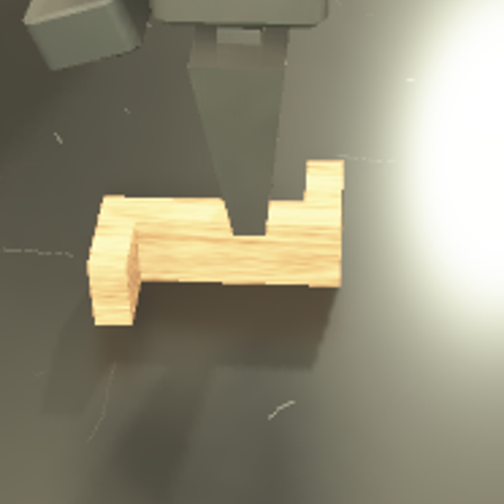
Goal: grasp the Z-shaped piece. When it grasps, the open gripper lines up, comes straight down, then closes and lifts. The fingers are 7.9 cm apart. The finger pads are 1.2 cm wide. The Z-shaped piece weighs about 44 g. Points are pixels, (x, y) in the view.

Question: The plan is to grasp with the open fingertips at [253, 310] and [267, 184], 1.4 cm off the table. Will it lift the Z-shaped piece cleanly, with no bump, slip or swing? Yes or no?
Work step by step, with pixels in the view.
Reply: Way in: clear.
The fingers overlap it by 1.8 cm from their tips.
Width at the pads: 1.4 cm
Once gripped, the pads press on it head-on.
Weight: about 44 g
Center of mass: [221, 241], 1.5 cm horizontally from the middle of where it's gripped
The pads can hold that.
Answer: Yes
